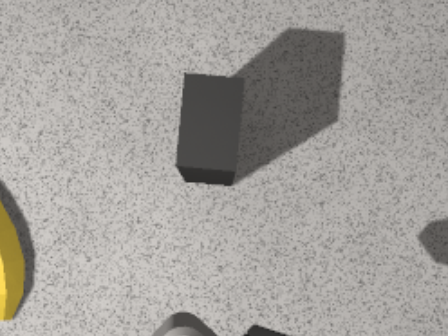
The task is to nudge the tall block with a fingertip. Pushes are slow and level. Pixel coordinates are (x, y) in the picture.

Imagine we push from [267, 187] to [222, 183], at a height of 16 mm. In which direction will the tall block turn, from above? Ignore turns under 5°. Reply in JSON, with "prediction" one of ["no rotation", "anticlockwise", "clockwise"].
{"prediction": "clockwise"}
